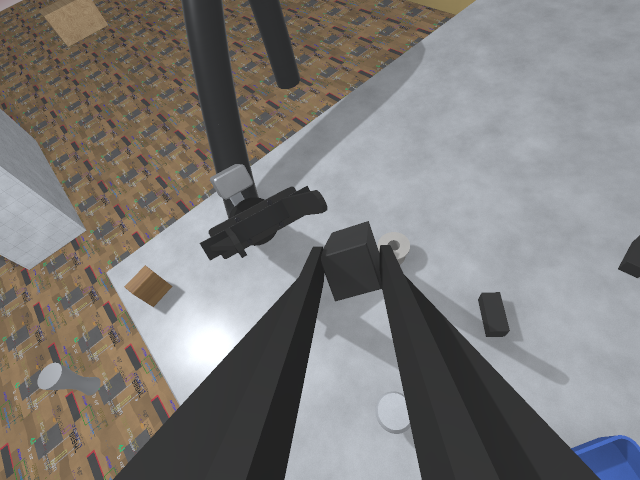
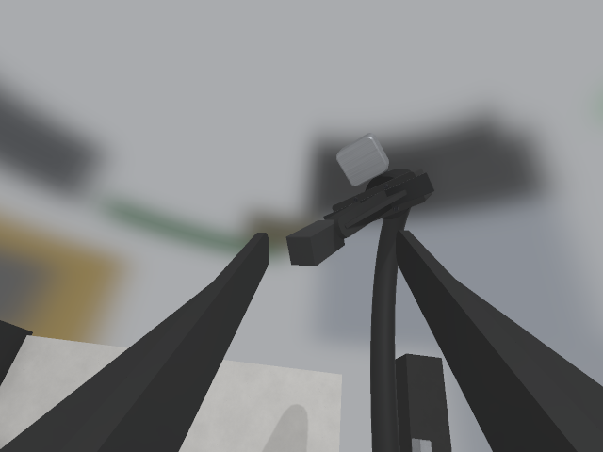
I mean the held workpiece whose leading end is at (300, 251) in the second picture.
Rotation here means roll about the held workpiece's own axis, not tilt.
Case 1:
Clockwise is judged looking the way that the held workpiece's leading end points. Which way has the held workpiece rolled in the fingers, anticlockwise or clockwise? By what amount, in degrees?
17° anticlockwise
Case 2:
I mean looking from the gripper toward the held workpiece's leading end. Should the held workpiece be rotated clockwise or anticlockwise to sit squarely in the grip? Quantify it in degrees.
17° clockwise
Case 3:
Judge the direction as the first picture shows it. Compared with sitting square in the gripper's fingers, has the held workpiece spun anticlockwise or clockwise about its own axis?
Anticlockwise
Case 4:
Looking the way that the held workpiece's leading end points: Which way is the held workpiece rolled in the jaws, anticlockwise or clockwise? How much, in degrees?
17° anticlockwise
